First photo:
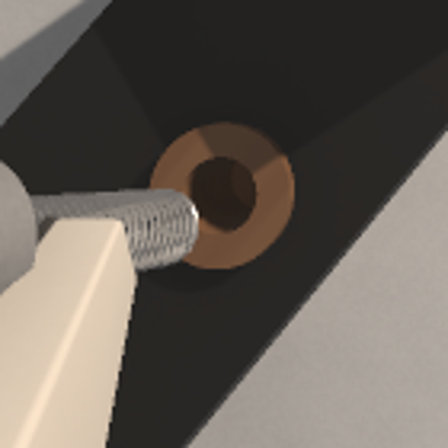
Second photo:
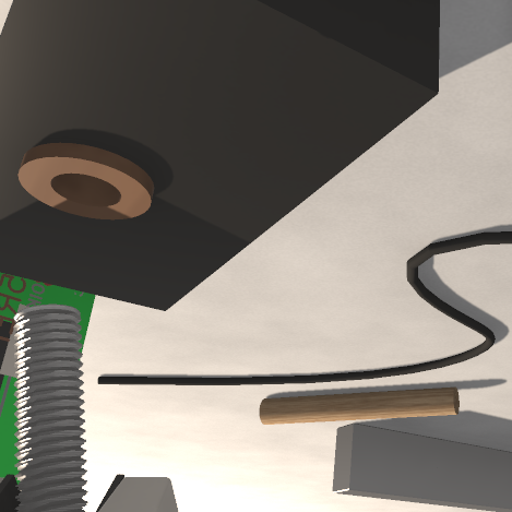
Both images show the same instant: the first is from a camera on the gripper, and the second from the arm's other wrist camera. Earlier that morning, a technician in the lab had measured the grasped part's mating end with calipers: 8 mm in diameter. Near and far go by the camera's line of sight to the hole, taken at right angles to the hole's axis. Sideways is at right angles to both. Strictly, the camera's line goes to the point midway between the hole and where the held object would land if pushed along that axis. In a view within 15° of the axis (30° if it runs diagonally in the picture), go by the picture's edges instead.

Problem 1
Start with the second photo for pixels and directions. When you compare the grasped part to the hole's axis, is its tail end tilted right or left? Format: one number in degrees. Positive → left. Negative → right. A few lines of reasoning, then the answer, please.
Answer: Leading end at x=47, y=313
20 mm back along its center line: x=51, y=464
If it were straight, that would be at x=6, y=466
The difference has a component of 43.2 px right
At about 9.17 px/mm, that's 43.2 / 9.17 = 4.7 mm
Its tail end leans asin(4.7 / 20) = 14° that way, so its leading end points left
Final answer: -14
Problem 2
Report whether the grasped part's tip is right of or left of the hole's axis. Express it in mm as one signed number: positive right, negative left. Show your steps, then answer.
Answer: Leading end at x=47, y=313, hole at x=86, y=190
Gap along the axis ≈ 19.7 mm
Pushed straight in, it lands at x=81, y=187
Its miss has a component of 5.6 px left
Scale that way ≈ 7.68 px/mm
Offset = 5.6 / 7.68 = 0.7 mm
Final answer: -0.7
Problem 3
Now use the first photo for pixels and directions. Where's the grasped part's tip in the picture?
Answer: x=167, y=227
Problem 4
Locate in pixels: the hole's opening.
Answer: x=219, y=195
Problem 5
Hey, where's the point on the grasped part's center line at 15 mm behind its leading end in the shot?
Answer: x=78, y=236
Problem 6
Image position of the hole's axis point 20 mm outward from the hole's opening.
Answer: x=162, y=220
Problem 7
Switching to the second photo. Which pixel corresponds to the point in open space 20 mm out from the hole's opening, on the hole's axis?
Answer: x=53, y=317
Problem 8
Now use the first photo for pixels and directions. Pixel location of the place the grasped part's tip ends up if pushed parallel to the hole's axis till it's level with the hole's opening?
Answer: x=222, y=201
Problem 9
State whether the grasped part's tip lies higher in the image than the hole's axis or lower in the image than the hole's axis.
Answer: Lower
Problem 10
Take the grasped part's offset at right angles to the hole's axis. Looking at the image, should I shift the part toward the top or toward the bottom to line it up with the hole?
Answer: Shift it toward the top of the image.
